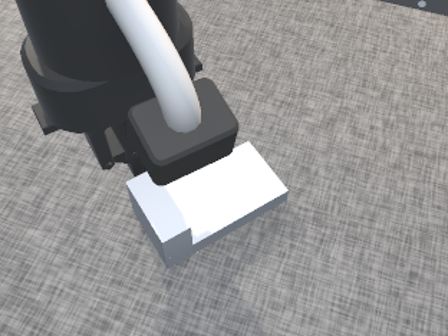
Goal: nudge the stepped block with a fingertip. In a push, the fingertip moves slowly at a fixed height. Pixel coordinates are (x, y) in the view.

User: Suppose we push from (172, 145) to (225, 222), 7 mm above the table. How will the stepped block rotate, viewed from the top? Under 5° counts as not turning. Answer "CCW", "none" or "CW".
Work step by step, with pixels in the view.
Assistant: In the view, it goes mostly down.
The center of mass is at (197, 204).
The push's line passes right of the center of mass.
Pushing down, right of the center of mass, turns it clockwise.
Answer: CW
